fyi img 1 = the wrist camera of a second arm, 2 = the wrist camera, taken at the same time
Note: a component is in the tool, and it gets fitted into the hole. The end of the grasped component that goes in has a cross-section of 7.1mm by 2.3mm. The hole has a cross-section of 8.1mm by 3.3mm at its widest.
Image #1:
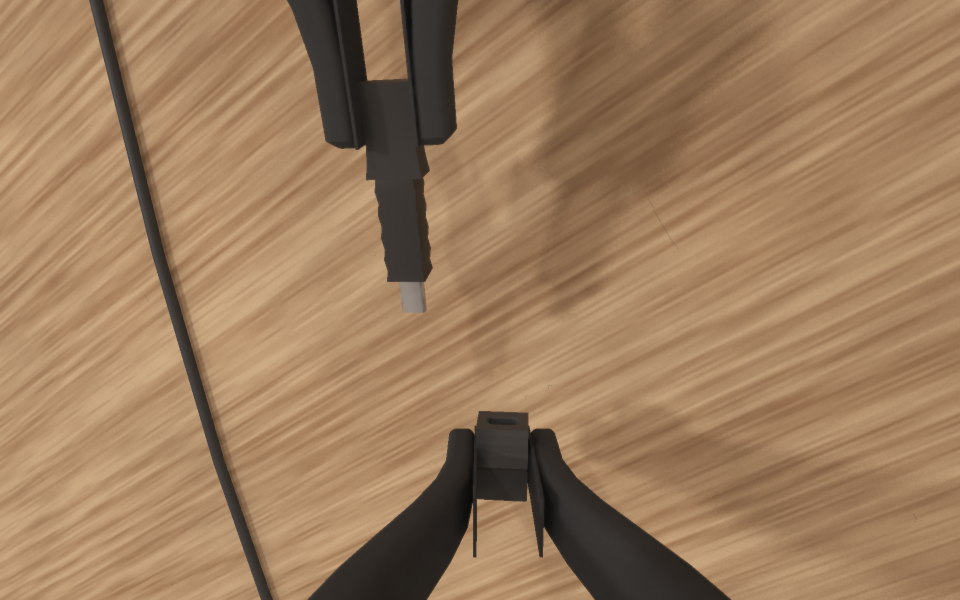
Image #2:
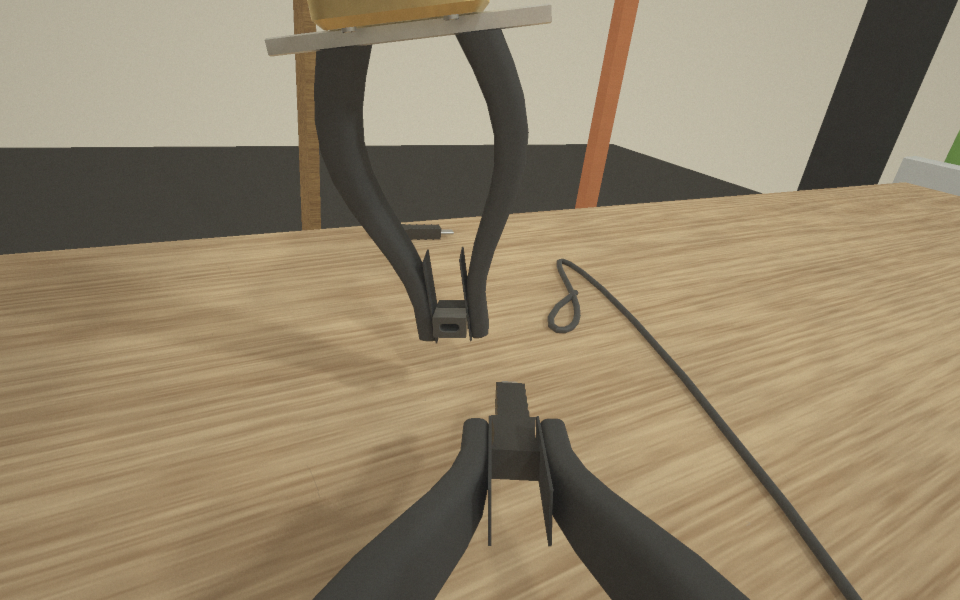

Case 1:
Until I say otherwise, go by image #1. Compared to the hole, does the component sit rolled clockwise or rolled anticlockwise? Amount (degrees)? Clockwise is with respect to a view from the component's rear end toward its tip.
3° clockwise

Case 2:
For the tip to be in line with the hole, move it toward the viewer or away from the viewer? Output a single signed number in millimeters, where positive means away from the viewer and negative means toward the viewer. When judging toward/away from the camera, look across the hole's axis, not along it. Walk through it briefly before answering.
Image #1: tip at (414,311), hole at (502,420)
Image #2: tip at (508,383), hole at (449,327)
Let g be the gap along the axis, d the offset away from image #1's camera, and s the offset to the right in image #1
s ≈ -23.8 mm
In image #1 it looks 30.2 mm out along the axis: 0.85 g + 0.53 d + 0.05 s = 30.2
In image #2 it looks 14.8 mm out along the axis: 0.39 g + 0.84 d + 0.38 s = 14.8
Solving: g = 27.1 mm, d = 15.8 mm
Final answer: -15.8

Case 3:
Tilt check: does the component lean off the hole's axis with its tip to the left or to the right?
right

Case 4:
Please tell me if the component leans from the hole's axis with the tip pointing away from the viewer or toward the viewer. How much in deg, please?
6° away

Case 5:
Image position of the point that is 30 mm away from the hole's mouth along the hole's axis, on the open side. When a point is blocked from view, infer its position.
(502,320)

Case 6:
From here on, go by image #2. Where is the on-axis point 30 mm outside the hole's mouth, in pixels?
(441,357)

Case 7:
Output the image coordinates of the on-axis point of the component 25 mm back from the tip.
(511,411)

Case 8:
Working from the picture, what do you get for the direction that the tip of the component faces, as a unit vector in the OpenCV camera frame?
[0.02, -0.22, 0.97]

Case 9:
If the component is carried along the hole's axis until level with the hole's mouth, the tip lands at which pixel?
(509,354)

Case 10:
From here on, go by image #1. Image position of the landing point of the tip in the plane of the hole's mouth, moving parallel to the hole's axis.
(419,395)

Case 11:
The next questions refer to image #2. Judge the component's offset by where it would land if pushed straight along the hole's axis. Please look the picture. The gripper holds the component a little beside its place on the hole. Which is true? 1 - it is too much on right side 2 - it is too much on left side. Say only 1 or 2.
1
